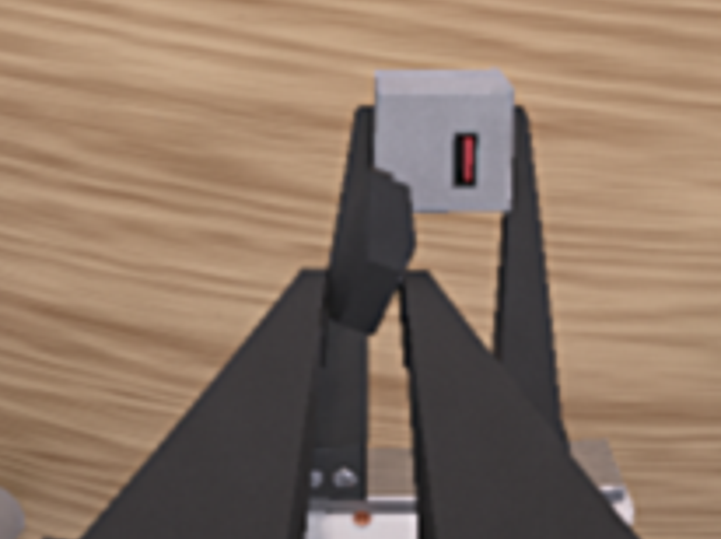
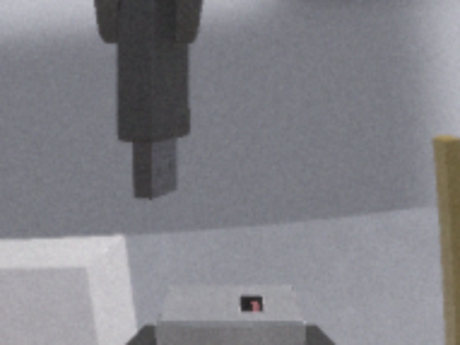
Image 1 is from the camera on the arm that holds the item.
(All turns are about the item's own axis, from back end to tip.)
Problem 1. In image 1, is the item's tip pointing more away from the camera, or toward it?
away
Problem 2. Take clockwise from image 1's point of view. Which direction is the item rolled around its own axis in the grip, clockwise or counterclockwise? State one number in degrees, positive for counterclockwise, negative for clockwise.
-21
